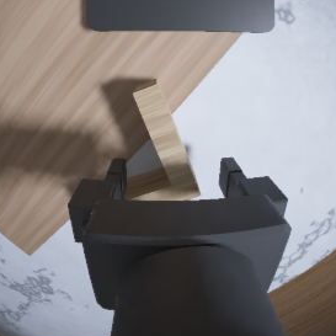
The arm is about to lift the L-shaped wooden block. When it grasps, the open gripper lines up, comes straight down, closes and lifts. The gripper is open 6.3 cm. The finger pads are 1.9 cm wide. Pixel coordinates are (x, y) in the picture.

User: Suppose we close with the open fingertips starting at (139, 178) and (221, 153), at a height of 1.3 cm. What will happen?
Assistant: A finger hits the L-shaped wooden block on the way in.
